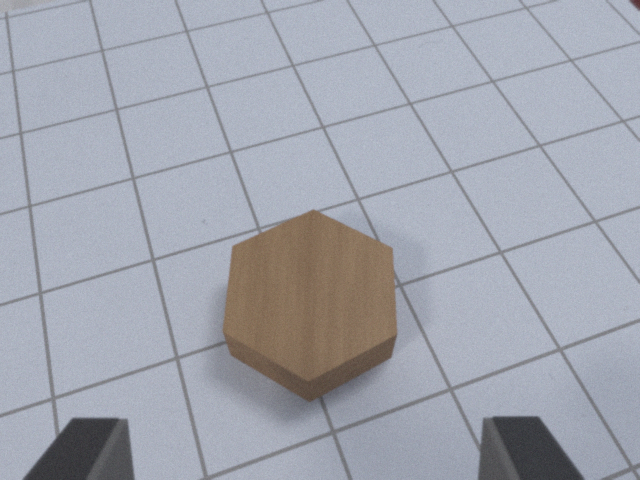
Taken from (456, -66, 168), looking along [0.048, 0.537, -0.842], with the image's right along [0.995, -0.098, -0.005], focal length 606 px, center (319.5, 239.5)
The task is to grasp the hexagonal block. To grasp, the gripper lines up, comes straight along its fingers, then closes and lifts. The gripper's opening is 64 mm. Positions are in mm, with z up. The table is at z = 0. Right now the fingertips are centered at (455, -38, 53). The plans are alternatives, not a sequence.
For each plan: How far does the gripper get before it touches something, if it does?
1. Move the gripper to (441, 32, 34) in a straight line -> All the way
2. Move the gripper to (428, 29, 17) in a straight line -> About 69 mm
